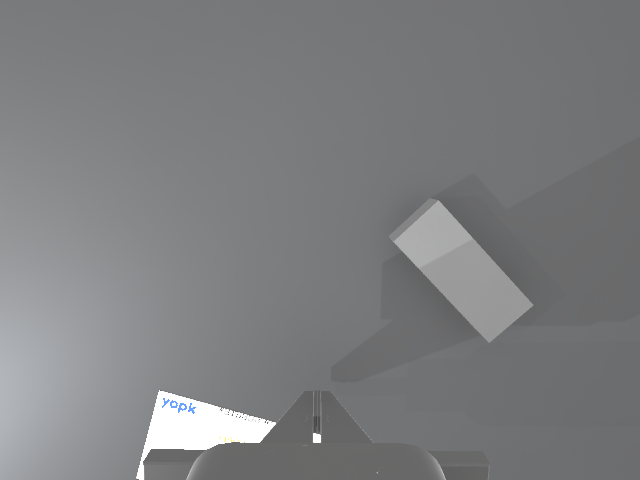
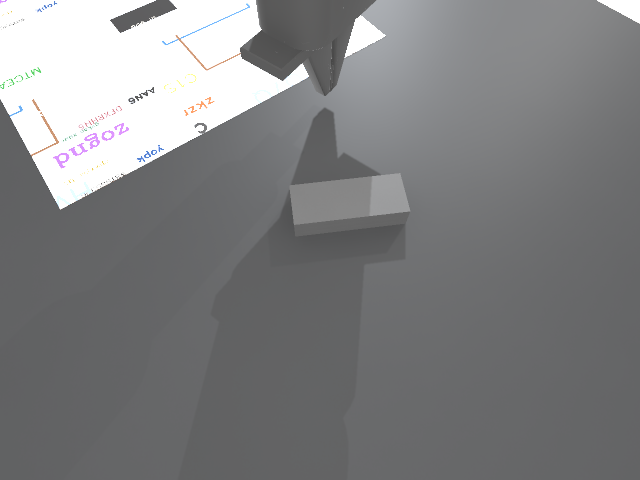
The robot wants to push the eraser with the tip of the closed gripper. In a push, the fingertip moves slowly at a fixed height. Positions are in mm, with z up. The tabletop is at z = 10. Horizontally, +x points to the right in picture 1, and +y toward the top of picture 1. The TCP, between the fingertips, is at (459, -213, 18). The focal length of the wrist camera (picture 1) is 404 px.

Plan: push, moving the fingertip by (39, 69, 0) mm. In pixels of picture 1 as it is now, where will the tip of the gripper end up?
(422, 223)

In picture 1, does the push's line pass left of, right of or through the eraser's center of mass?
Left of it

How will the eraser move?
It slides, and turns clockwise by about 30° (seen from above).

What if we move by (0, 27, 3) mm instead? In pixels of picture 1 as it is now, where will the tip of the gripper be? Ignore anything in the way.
(317, 335)

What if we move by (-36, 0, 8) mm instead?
(220, 409)
